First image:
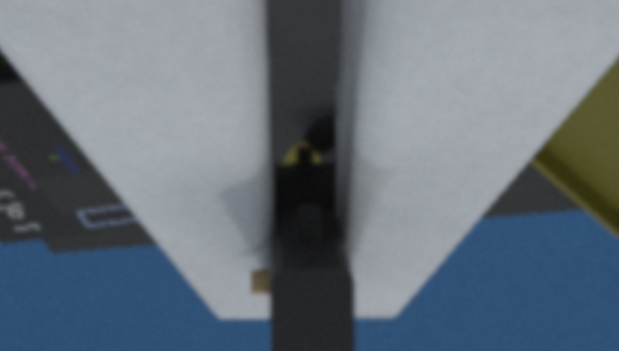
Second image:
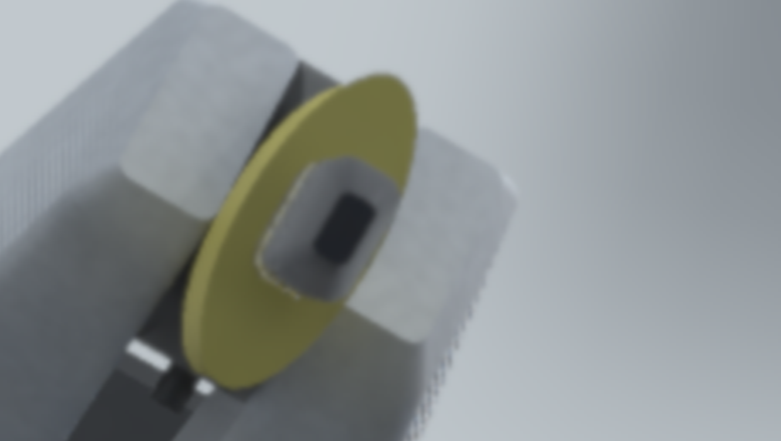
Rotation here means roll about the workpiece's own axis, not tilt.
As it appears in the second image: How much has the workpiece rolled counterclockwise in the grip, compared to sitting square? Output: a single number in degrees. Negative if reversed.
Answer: 0
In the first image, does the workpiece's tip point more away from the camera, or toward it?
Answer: Away
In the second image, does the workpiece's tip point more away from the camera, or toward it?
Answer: Toward
